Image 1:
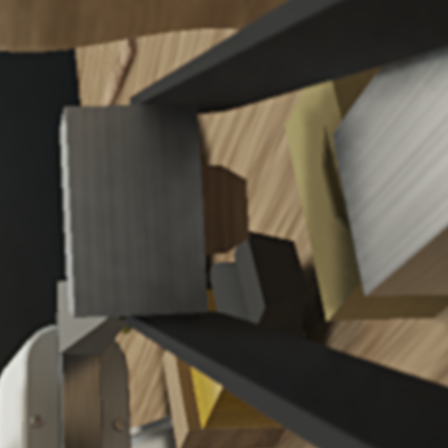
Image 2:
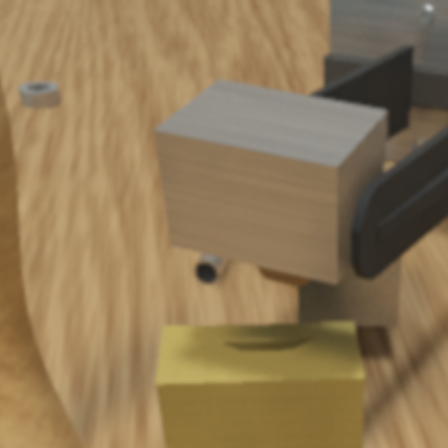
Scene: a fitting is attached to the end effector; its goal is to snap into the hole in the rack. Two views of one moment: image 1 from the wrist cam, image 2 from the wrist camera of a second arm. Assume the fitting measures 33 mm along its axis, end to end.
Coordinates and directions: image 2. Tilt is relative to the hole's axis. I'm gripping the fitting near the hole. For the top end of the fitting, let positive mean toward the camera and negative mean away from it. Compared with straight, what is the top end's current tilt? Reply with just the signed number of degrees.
4.8
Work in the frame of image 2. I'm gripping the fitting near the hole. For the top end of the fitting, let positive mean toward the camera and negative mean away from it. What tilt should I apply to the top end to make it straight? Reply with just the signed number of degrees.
-4.8
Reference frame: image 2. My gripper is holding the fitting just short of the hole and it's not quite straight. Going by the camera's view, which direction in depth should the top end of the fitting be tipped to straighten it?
Away from the camera
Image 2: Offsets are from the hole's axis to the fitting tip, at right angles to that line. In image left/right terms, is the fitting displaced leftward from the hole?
No
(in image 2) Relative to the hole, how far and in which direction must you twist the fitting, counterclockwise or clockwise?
Twist it 26.3° counterclockwise.
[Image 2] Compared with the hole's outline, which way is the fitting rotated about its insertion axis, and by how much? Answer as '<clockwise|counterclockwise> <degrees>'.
clockwise 26.3
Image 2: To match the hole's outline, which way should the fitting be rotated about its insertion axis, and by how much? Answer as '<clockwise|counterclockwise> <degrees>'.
counterclockwise 26.3
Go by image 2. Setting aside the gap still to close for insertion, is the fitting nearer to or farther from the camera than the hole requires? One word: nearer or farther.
nearer
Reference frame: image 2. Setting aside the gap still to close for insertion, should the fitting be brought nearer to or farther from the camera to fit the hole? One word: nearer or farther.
farther
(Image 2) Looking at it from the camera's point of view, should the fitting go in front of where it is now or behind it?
behind
